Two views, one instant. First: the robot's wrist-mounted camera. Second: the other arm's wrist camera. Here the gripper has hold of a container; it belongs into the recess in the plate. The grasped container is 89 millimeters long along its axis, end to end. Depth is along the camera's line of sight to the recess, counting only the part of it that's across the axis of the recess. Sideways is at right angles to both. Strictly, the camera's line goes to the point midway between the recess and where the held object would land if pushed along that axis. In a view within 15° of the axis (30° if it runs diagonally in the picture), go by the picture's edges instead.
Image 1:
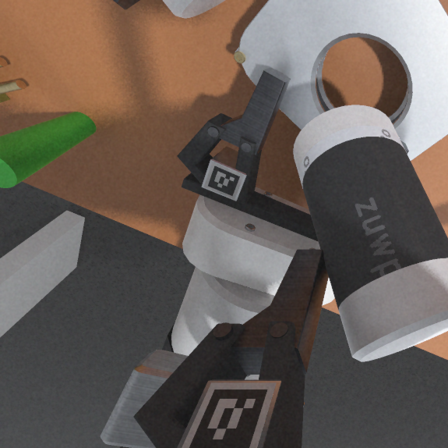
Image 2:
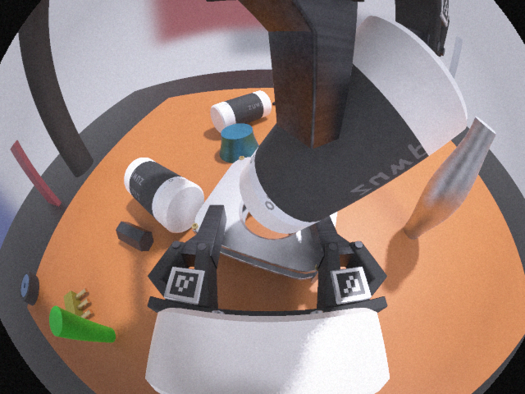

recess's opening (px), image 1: (361, 91)
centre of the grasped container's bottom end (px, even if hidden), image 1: (344, 143)
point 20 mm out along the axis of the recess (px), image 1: (358, 104)
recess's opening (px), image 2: (273, 208)
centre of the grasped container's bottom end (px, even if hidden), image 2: (277, 193)
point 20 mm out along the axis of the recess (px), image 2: (273, 189)
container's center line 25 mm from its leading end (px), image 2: (306, 168)
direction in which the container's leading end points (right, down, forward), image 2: [-0.49, 0.45, 0.75]
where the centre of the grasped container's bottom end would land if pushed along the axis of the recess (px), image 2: (277, 225)
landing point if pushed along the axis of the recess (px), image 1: (352, 117)
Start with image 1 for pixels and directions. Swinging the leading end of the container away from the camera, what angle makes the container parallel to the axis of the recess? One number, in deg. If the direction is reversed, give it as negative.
16.3
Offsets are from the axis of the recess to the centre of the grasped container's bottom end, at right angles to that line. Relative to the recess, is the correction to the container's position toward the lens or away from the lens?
Toward the lens
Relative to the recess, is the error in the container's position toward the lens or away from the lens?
Away from the lens
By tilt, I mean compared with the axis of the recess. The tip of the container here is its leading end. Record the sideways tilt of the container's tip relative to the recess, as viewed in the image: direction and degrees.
Left, 28.6°
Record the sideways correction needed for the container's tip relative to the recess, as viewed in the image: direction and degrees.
Right, 28.6°
